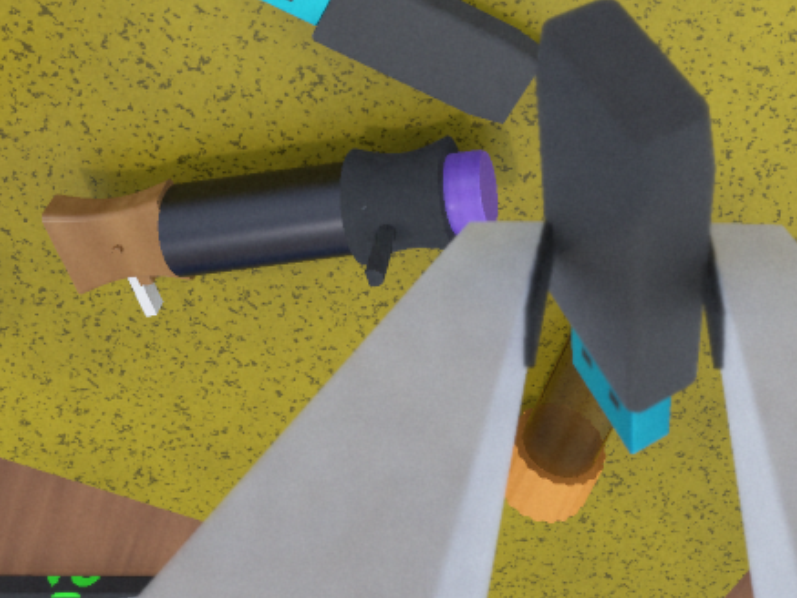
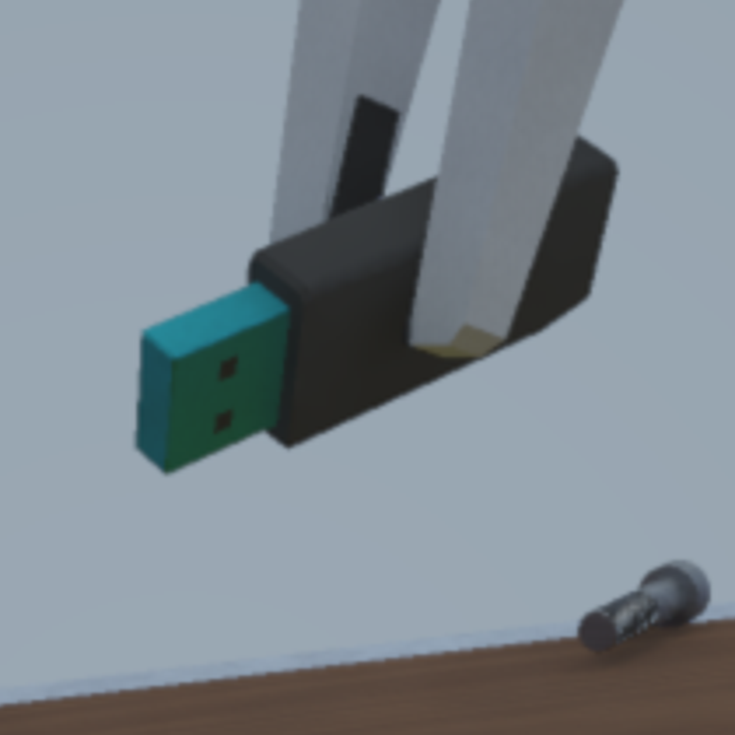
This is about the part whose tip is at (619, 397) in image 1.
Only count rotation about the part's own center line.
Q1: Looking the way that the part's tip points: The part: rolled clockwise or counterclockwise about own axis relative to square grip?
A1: Counterclockwise

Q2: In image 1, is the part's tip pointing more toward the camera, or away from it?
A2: Away
